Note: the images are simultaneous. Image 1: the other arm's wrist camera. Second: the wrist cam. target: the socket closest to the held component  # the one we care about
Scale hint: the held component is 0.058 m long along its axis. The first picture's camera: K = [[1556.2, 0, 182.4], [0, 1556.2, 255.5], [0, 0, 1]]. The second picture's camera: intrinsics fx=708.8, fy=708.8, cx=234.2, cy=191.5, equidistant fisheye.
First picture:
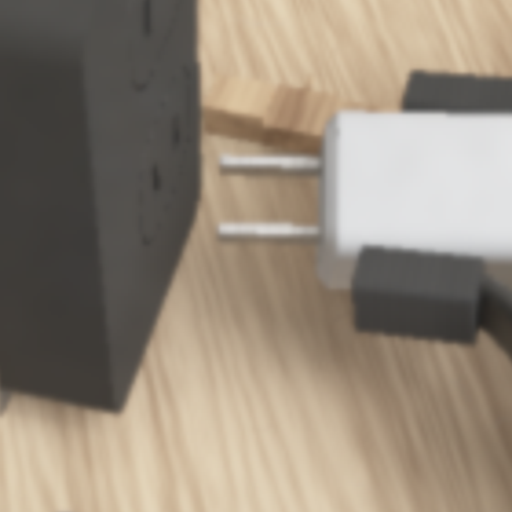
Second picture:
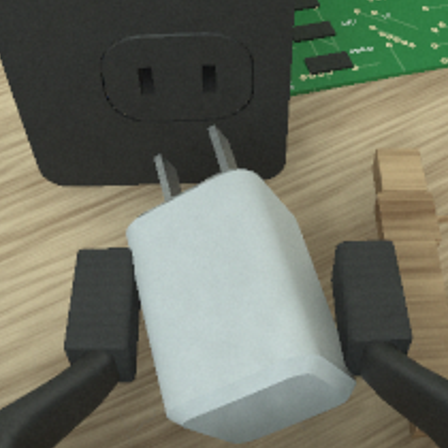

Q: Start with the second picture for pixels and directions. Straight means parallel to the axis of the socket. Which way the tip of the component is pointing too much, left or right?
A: It points too much to the left.
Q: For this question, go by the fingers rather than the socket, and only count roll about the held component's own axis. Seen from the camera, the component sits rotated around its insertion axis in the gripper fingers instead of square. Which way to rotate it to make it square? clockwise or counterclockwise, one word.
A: clockwise
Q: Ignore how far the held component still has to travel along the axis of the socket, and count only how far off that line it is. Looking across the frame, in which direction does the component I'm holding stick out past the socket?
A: To the right.
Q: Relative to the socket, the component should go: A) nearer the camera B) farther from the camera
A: A
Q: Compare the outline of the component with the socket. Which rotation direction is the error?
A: Counterclockwise
